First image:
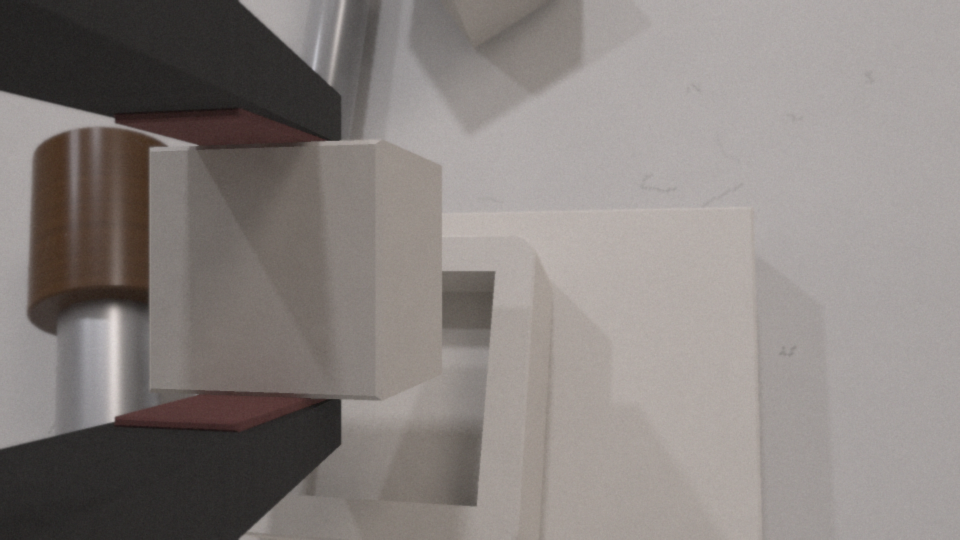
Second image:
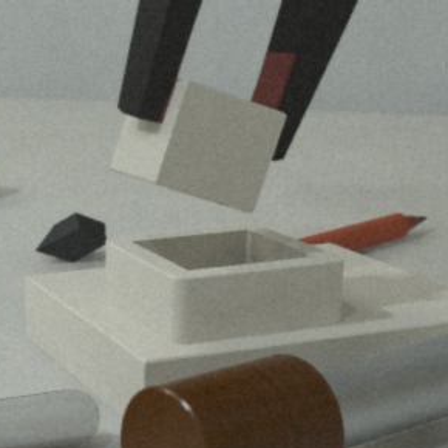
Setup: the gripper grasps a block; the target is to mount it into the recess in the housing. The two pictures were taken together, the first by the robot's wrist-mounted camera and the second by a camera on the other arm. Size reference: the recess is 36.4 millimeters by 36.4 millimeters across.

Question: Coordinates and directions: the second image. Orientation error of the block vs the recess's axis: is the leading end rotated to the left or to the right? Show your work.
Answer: Leading end at (179, 191)
20 mm back along its center line: (203, 117)
If it were straight, that would be at (180, 114)
The difference has a component of 23.0 px to the right
At about 3.9 px/mm, that's 23.0 / 3.9 = 5.9 mm
Its rear end leans asin(5.9 / 20) = 17° that way, so its leading end points to the left
Answer: Left
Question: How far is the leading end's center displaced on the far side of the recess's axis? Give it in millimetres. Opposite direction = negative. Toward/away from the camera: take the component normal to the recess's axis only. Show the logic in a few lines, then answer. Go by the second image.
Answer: The second image: leading end at (179, 191), recess at (219, 248)
The first image: leading end at (345, 269), recess at (374, 380)
Let g be the gap along the axis, d the offset away from the second image's camera, and s the offset to the right in the second image
s ≈ -11.1 mm
In the second image it looks 14.8 mm out along the axis: 0.97 g + 0.23 d = 14.8
In the first image it looks 12.3 mm out along the axis: 0.41 g - 0.91 d - 0.04 s = 12.3
Solving: g = 16.6 mm, d = -5.6 mm
Answer: -5.6
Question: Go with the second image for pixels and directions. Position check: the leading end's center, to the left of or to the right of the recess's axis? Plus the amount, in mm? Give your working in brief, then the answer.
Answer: Leading end at (179, 191), recess at (219, 248)
Gap along the axis ≈ 16.6 mm
Pushed straight in, it lands at (178, 253)
Its miss has a component of 41.6 px to the left
Scale that way ≈ 3.76 px/mm
Offset = 41.6 / 3.76 = 11.1 mm
Answer: 11.1 mm left
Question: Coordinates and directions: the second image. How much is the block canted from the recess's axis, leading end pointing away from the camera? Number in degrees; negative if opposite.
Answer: -11
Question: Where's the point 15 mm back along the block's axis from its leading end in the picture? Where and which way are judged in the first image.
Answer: (301, 269)
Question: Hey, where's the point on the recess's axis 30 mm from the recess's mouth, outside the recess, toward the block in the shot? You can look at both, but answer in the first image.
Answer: (292, 325)
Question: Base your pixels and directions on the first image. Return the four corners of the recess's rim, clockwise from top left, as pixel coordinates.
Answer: (286, 271), (495, 270), (476, 506), (249, 492)
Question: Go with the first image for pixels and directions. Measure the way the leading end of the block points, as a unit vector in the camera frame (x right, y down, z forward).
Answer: [0.22, 0.00, 0.98]
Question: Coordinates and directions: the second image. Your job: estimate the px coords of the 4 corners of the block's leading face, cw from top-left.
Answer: (112, 170), (199, 198), (249, 213), (155, 184)
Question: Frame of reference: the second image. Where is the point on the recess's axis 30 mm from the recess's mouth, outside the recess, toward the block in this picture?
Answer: (223, 137)
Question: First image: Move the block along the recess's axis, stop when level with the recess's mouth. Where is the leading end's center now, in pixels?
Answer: (383, 305)
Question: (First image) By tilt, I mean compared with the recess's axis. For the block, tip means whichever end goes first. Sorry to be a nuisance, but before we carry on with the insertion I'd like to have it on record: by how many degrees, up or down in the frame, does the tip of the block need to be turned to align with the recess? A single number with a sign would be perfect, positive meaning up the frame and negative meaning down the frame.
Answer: -20°
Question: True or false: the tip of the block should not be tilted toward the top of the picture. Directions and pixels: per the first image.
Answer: True
